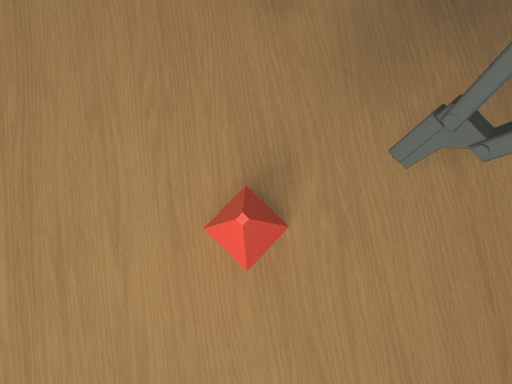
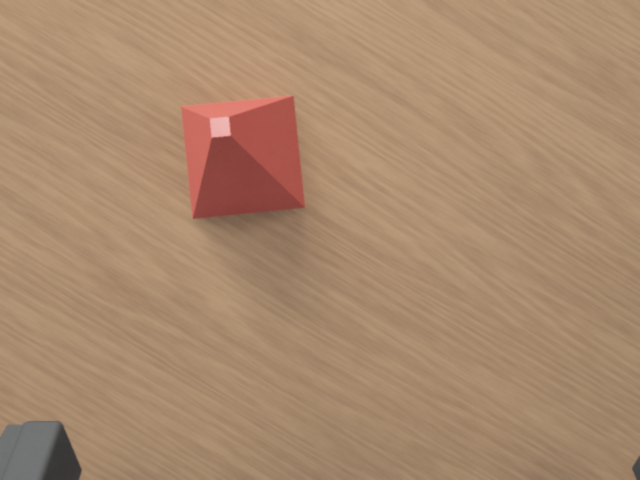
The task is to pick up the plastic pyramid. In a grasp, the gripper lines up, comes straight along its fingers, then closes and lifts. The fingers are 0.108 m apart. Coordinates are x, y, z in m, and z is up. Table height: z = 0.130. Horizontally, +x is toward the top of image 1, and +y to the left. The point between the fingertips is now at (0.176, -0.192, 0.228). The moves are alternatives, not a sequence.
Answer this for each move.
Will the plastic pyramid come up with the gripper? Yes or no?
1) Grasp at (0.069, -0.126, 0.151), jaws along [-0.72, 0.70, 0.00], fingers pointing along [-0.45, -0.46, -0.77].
No
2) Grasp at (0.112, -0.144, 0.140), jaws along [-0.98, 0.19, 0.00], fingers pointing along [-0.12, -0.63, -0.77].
No
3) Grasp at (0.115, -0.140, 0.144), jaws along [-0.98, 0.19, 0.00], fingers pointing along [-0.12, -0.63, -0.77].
No
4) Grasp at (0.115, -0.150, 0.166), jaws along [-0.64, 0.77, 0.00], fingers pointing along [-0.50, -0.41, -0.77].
No
